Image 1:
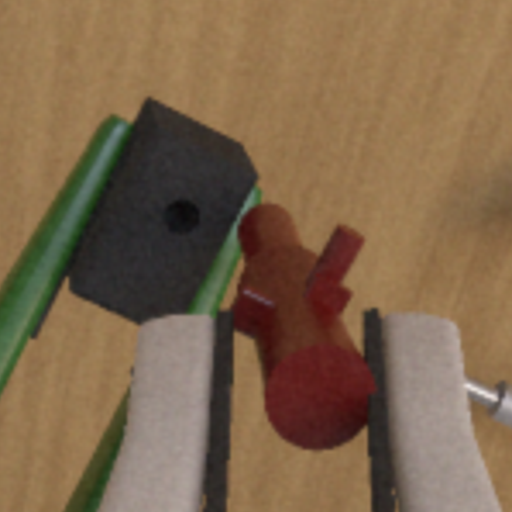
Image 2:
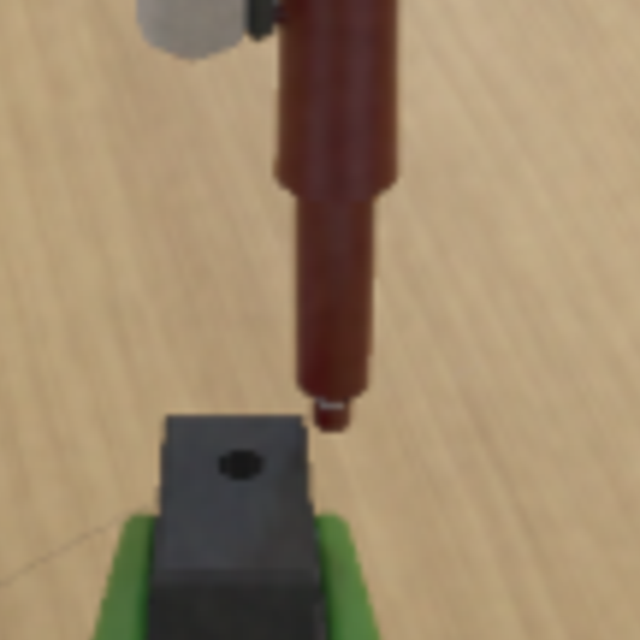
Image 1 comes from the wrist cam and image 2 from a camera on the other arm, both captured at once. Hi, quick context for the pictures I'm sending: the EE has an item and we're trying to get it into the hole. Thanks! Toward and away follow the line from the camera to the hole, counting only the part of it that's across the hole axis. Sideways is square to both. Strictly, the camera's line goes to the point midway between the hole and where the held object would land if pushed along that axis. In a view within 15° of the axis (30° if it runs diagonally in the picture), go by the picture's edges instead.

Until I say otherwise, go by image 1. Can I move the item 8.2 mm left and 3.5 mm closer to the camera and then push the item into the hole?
Not yet. Tilt the item's back end 3 deg right, pivoting on its tip. Then make that move, and slide it straight in.
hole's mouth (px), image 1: (181, 217)
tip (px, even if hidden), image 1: (262, 219)
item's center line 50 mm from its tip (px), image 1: (315, 382)
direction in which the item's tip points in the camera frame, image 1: [-0.10, -0.26, 0.96]
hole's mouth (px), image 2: (241, 464)
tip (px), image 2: (331, 421)
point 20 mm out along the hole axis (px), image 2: (240, 263)
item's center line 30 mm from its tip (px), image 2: (337, 111)
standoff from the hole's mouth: 1.5 mm
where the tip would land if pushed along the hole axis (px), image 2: (331, 434)
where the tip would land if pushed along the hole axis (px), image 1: (260, 215)
